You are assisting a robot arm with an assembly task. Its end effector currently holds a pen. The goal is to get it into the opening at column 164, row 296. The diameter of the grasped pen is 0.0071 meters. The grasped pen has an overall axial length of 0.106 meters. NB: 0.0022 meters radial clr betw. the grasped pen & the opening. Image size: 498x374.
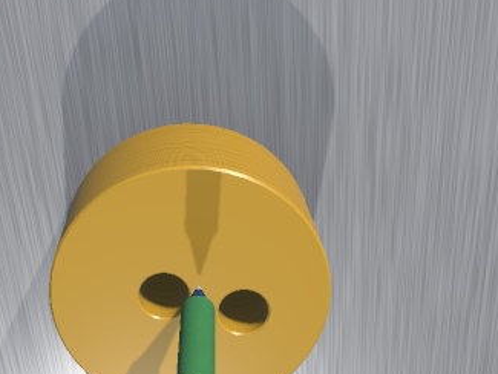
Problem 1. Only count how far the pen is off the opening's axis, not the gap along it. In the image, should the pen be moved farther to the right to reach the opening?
No
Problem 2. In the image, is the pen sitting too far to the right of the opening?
Yes
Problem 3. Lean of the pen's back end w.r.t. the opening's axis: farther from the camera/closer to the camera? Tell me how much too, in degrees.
0 degrees
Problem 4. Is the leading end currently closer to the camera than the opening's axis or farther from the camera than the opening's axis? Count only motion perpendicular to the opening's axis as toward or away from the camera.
Closer
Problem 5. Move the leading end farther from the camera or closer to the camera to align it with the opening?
Farther
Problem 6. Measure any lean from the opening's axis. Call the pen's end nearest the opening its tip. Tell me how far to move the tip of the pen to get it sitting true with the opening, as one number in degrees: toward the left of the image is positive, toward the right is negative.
2°
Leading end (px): [198, 287]
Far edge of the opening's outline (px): [164, 318]
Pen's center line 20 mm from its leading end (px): [197, 335]
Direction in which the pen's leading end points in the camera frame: [0.05, -0.48, 0.87]
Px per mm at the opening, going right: 4.4
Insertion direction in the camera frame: [0.01, -0.48, 0.88]
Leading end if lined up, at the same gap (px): [163, 300]
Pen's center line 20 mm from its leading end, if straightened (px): [201, 335]
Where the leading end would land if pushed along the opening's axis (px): [198, 283]
